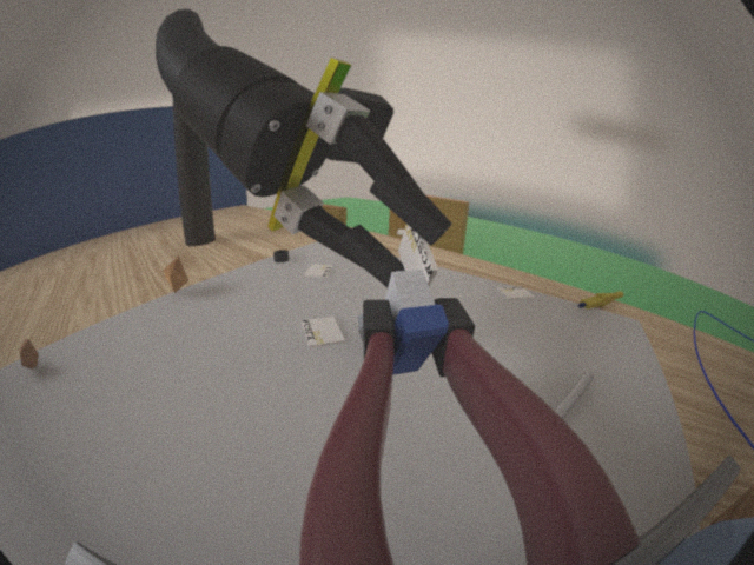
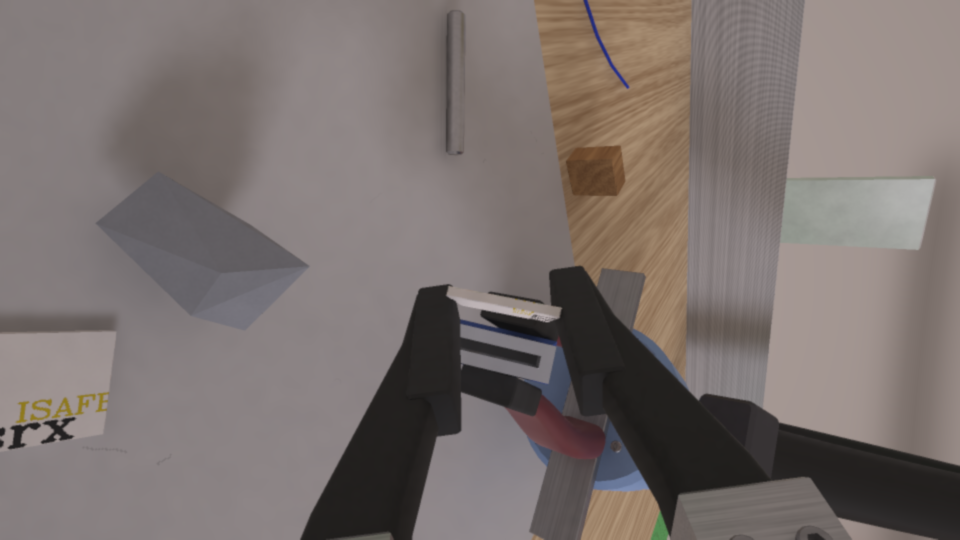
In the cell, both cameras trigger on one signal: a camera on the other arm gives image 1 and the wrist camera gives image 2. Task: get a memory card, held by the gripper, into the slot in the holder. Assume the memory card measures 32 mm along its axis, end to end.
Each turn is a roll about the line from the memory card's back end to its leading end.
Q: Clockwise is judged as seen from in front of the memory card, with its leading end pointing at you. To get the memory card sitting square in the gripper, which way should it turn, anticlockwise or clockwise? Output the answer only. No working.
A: Clockwise

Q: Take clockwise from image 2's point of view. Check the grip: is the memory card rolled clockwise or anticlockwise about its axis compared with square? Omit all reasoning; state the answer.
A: Clockwise

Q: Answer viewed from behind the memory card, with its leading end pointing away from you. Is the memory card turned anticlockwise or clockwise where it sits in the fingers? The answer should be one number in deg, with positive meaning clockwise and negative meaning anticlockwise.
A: 19

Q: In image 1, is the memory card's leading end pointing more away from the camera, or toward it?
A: Toward
